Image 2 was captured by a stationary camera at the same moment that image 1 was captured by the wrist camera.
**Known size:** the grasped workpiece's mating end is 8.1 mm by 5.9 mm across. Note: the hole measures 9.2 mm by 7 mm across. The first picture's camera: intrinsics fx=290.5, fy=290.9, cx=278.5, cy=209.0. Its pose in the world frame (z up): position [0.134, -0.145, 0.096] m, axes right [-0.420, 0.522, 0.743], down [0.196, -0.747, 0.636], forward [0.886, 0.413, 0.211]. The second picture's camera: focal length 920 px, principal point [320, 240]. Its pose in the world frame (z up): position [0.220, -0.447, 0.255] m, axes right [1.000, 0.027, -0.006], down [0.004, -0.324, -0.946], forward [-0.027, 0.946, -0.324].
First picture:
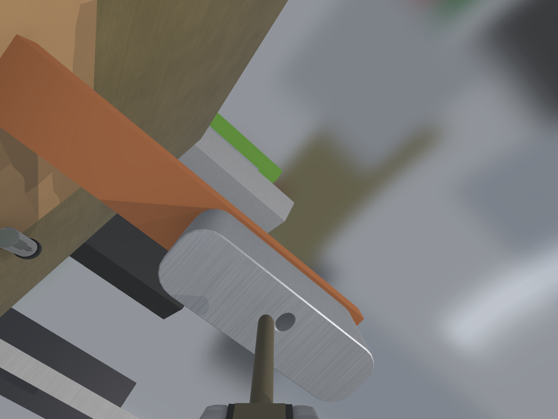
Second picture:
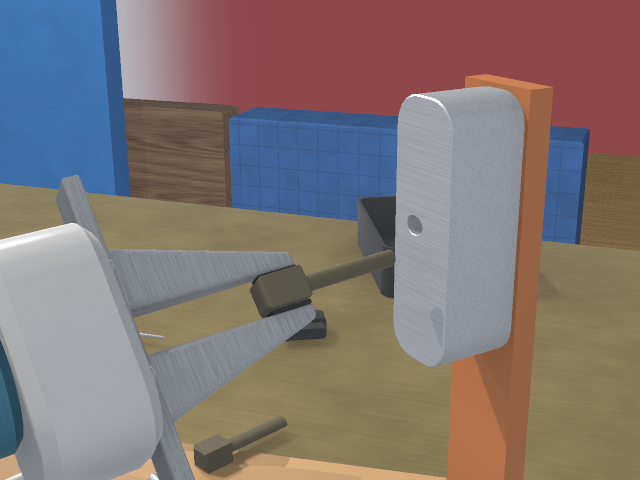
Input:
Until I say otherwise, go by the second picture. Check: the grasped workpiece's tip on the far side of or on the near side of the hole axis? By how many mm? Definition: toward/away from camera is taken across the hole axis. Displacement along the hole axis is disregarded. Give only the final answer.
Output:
4.0 mm to the far side

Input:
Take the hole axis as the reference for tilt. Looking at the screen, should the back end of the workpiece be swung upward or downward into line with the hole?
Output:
upward

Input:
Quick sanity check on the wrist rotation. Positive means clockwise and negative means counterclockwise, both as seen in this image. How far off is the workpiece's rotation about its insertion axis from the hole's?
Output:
-40.8°

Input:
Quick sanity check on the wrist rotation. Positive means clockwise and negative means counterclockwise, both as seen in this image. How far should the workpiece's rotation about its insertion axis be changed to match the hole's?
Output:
40.8°

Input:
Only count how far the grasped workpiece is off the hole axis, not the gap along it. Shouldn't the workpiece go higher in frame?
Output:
Yes

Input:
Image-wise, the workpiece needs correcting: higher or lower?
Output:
Higher
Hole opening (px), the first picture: [285, 322]
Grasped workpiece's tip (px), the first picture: [265, 324]
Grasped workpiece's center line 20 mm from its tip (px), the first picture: [263, 365]
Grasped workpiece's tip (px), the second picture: [389, 258]
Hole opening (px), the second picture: [414, 225]
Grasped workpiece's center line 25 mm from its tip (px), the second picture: [331, 275]
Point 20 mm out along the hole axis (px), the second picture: [368, 234]
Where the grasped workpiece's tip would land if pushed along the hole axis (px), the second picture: [413, 252]
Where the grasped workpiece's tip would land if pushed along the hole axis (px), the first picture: [265, 307]
